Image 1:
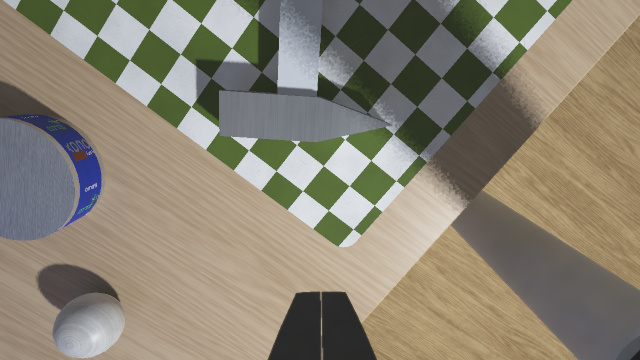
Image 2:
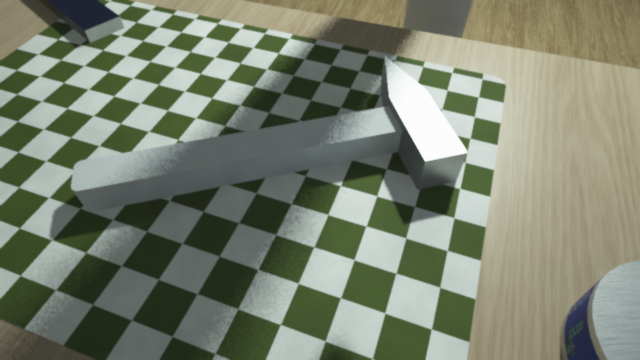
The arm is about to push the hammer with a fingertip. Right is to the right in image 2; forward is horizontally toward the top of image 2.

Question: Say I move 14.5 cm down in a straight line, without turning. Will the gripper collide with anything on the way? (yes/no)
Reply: no
